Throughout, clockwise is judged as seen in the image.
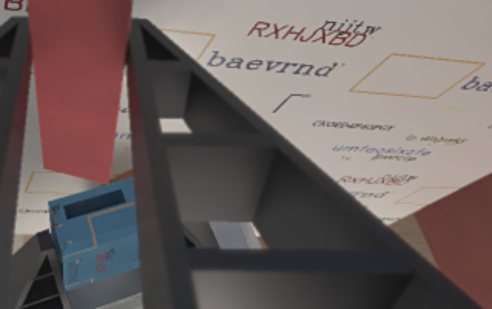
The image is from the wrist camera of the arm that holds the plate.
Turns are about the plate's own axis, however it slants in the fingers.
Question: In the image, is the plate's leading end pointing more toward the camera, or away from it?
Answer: Away
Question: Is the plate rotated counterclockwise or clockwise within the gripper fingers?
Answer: Clockwise
